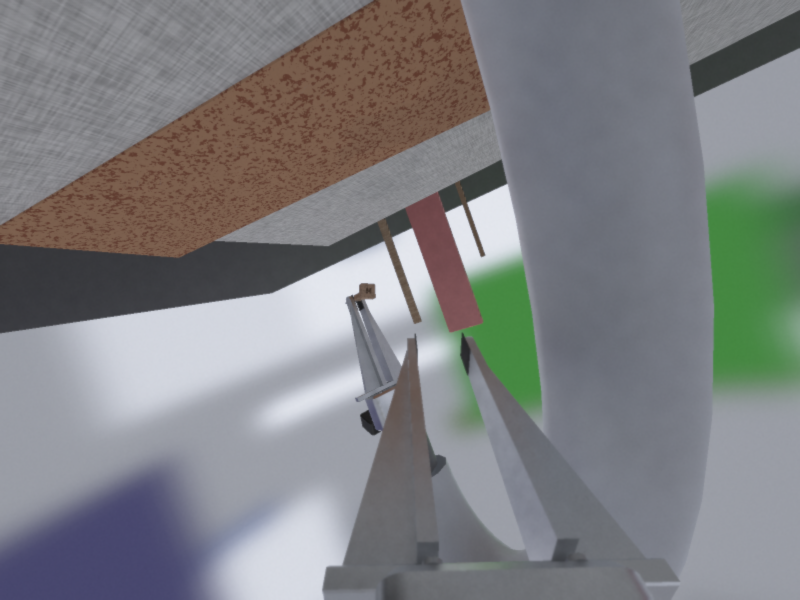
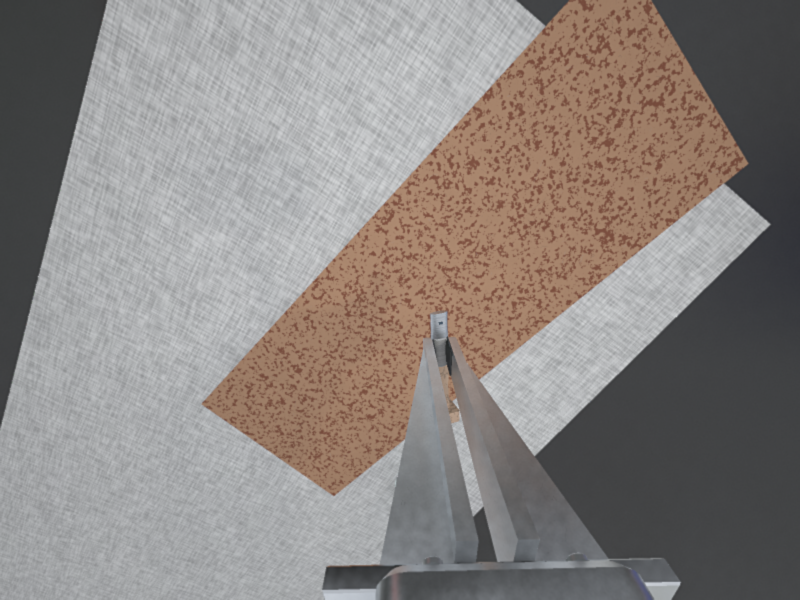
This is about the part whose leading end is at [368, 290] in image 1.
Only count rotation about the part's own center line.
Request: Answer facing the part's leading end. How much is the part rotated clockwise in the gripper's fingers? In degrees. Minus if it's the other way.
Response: 18
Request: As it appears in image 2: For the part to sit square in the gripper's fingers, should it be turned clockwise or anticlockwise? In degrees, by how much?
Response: Clockwise, 18°
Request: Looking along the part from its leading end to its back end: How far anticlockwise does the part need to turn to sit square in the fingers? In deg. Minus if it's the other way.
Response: 18
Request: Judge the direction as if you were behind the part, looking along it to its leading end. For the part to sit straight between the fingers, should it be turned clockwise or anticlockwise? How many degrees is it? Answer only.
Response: Clockwise, 18°
